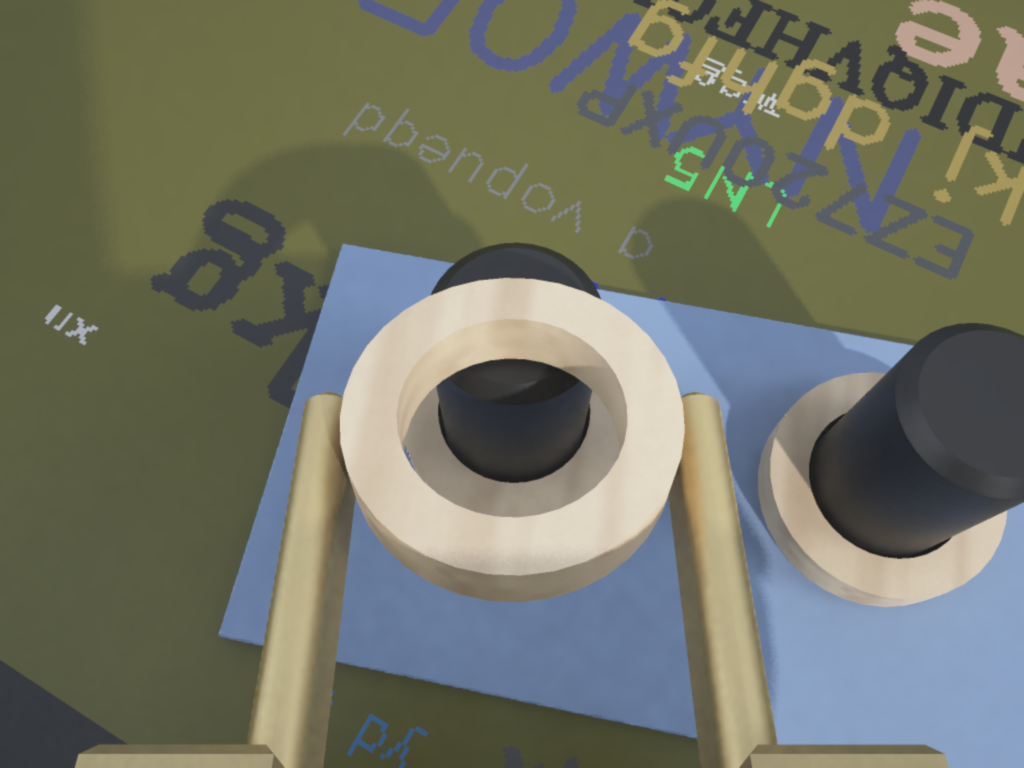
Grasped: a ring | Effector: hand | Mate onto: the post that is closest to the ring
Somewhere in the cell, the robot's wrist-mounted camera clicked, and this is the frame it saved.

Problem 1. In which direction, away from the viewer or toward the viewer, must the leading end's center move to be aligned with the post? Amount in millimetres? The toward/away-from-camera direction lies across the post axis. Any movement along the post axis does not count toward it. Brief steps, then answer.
Leading end at [511, 447], post at [515, 313]
Gap along the axis ≈ 3.4 mm
Pushed straight on, it lands at [511, 456]
Its miss has a component of 142.5 px toward the viewer
Scale that way ≈ 7.64 px/mm
Offset = 142.5 / 7.64 = 18.7 mm
Answer: 18.7 mm away
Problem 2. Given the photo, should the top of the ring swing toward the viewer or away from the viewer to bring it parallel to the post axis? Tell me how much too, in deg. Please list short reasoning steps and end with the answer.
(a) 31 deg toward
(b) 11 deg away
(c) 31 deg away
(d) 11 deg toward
If it were straight, the ring would be seen about 18° from end-on
It's seen about 29° from end-on
Its top leans 29 - 18 = 11° away from the viewer, so its leading end points toward the viewer
Answer: d
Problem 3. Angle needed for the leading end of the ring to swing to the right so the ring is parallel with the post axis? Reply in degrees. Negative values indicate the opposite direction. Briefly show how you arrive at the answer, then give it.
Leading end at [511, 447]
10 mm back along its center line: [512, 400]
If it were straight, that would be at [512, 416]
The difference has a component of 0.0 px to the right
At about 9.65 px/mm, that's 0.0 / 9.65 = 0.0 mm
Its top leans asin(0.0 / 10) = 0° that way
Answer: 0
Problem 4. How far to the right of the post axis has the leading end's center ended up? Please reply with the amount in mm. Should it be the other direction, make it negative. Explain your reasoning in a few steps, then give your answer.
Leading end at [511, 447], post at [515, 313]
Gap along the axis ≈ 3.4 mm
Pushed straight on, it lands at [511, 456]
Its miss has a component of 2.1 px to the left
Scale that way ≈ 8.26 px/mm
Offset = 2.1 / 8.26 = 0.3 mm
Answer: -0.3
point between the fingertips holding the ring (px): [511, 415]
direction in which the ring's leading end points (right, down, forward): [0.00, 0.54, 0.84]
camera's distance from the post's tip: 11.2 cm
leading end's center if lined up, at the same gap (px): [515, 301]
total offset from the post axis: 18.7 mm
